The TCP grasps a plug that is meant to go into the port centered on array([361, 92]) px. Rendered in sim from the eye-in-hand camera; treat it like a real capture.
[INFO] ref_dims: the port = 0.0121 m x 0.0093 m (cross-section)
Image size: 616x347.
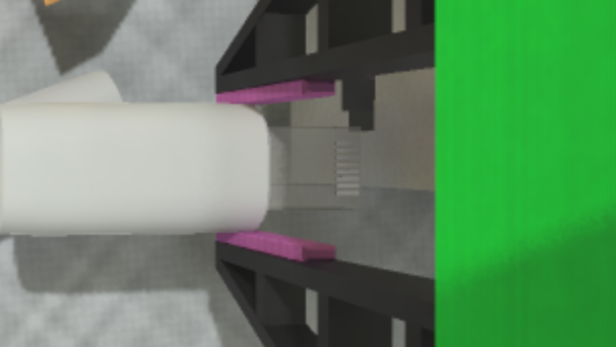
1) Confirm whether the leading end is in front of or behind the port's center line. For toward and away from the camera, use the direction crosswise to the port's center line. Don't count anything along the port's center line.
in front
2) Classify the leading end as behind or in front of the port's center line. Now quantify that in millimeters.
8 mm in front
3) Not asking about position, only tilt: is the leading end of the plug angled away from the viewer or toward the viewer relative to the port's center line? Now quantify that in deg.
0°
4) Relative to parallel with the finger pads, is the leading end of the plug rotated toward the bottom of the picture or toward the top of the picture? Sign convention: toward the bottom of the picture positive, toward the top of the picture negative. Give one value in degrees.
0
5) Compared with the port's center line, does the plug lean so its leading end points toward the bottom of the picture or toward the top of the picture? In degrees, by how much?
0°
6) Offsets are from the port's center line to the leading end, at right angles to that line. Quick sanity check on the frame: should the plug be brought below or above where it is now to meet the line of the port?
Above
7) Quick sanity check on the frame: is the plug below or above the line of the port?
Below
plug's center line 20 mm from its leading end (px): (218, 168)
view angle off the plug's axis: 59°
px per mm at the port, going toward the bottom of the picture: 6.5
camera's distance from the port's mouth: 14.6 cm
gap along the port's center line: 6 mm
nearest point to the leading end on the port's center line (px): (322, 91)
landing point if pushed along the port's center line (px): (390, 167)
